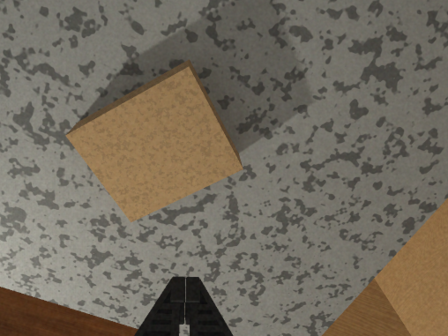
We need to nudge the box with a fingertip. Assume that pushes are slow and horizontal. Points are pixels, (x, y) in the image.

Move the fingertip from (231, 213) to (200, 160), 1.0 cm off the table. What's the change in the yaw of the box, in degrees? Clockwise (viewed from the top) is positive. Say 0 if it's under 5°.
-9
